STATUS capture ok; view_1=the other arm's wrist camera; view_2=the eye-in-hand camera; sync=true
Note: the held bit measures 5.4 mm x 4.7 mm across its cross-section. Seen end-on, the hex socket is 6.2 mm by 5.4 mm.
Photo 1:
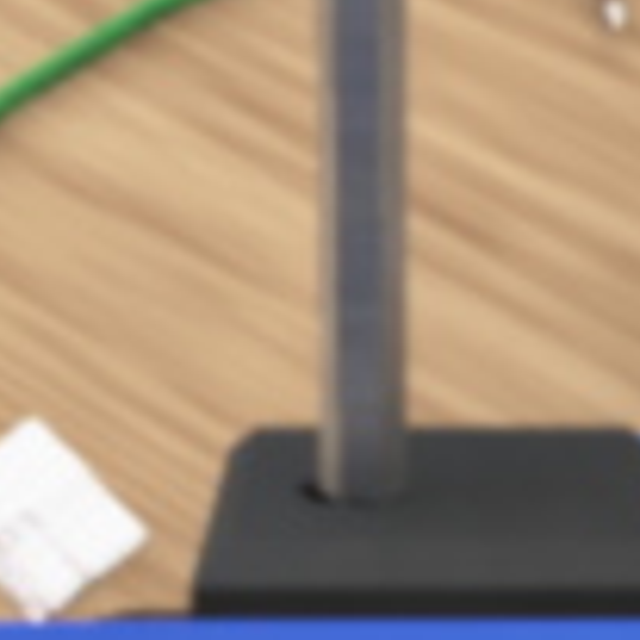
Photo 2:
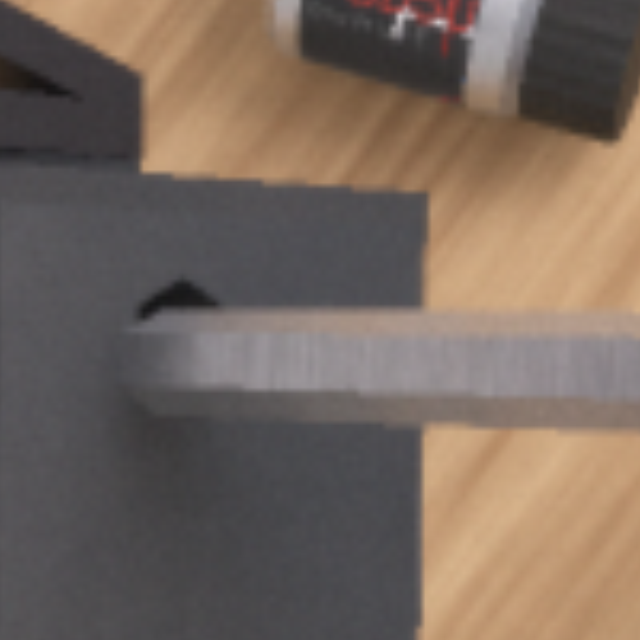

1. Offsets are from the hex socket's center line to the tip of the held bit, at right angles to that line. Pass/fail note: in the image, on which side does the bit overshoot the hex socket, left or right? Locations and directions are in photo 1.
Right

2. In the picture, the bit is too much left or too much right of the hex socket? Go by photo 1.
Too much right

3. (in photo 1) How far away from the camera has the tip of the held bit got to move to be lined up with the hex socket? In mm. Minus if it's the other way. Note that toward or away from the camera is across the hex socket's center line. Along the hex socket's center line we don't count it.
2

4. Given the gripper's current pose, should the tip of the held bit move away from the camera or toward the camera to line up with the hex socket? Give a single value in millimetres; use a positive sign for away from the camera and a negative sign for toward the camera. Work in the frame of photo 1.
2
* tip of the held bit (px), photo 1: (364, 495)
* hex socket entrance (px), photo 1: (342, 490)
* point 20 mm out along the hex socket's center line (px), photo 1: (339, 175)
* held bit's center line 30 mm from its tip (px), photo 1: (360, 11)
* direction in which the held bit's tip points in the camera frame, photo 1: [0.00, 0.97, 0.24]
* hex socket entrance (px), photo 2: (182, 336)
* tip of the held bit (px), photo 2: (156, 362)
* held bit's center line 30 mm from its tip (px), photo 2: (538, 370)
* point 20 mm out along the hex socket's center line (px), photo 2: (426, 339)
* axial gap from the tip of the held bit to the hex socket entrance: 0 mm
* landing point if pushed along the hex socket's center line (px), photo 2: (154, 362)
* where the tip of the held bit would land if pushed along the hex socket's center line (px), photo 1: (364, 497)

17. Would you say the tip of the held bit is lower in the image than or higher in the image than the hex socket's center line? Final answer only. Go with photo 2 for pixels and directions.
lower

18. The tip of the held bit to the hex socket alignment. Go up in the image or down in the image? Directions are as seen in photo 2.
up
